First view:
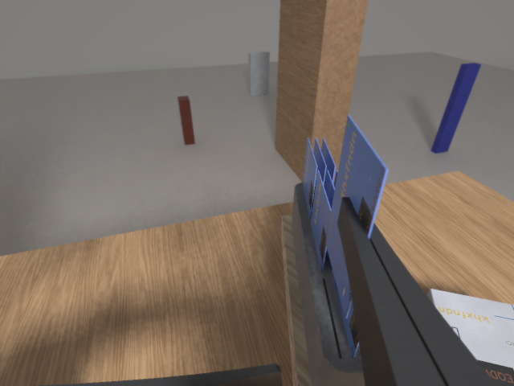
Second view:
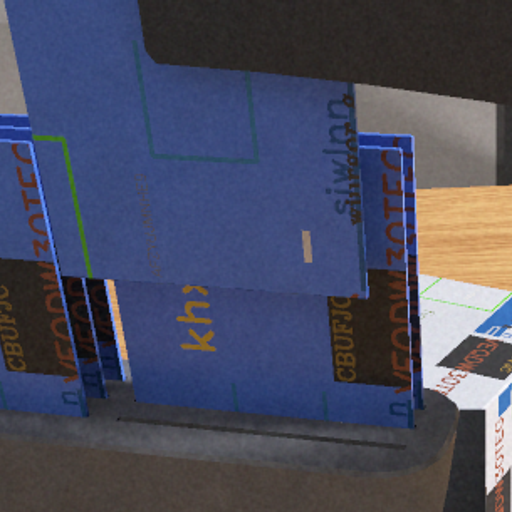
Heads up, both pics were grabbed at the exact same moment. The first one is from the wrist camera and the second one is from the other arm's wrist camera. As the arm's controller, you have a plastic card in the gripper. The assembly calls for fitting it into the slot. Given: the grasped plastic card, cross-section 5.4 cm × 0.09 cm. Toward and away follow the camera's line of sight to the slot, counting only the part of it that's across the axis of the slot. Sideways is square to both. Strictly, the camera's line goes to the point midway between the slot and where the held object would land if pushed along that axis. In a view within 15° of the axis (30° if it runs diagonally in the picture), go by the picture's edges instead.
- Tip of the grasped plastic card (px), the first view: [335, 276]
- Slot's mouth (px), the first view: [331, 313]
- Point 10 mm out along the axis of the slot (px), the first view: [333, 303]
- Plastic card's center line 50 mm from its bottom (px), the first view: [349, 206]
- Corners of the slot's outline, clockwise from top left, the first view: [322, 279], [324, 279], [341, 357], [339, 357]
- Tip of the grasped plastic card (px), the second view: [212, 286]
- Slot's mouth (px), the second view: [258, 432]
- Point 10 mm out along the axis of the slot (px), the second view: [252, 384]
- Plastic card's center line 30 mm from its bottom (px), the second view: [187, 108]
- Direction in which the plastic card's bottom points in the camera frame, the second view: [0.00, 0.87, 0.49]
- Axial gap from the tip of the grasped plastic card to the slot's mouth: 29 mm
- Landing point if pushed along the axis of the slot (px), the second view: [232, 432]
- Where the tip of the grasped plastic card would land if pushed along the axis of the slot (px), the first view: [328, 307]
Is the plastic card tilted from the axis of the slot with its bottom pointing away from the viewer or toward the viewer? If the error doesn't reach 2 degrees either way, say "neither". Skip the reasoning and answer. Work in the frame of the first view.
neither
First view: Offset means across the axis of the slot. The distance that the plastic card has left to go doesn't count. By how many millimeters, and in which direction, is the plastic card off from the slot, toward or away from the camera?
4 mm away from the camera
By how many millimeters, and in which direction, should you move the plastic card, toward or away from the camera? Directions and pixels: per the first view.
4 mm toward the camera
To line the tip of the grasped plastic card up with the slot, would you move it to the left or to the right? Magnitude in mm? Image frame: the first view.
Right, 2 mm
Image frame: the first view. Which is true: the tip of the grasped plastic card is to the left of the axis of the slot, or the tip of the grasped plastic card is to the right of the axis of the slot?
Left
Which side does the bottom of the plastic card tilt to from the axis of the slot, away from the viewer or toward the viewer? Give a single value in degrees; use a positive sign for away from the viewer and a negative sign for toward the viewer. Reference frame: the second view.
0
